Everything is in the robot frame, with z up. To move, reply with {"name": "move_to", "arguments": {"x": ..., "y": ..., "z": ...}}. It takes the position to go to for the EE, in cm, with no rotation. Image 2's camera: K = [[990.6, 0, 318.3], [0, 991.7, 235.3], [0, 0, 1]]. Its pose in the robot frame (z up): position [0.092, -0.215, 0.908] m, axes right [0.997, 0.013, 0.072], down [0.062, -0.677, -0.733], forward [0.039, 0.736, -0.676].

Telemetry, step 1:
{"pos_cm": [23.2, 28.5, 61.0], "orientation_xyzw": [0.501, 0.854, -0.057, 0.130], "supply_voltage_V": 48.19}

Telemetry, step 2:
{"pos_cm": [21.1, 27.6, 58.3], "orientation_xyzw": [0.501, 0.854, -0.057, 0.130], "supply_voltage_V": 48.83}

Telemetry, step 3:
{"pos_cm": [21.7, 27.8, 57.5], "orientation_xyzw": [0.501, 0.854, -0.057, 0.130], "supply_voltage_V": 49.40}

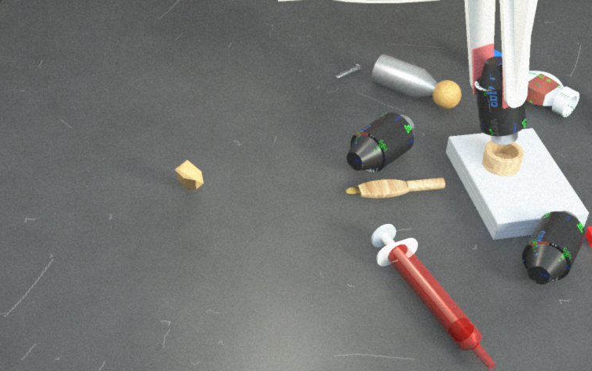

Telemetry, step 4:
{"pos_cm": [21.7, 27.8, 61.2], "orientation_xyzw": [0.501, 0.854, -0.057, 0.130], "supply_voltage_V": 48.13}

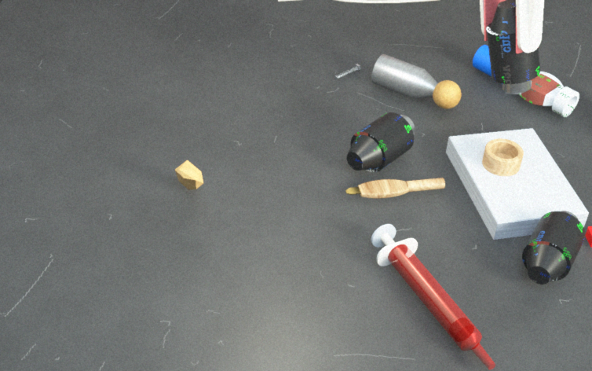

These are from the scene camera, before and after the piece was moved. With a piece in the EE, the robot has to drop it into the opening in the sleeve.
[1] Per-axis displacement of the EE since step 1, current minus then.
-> [-1.5, -0.7, 0.2]

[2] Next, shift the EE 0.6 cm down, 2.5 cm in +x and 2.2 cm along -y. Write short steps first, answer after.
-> Now at [21.7, 27.8, 61.2]
Move by [2.5, -2.2, -0.6]
x: 21.7 + 2.5 = 24.2
y: 27.8 - 2.2 = 25.6
z: 61.2 - 0.6 = 60.6
Answer: {"name": "move_to", "arguments": {"x": 24.2, "y": 25.6, "z": 60.6}}
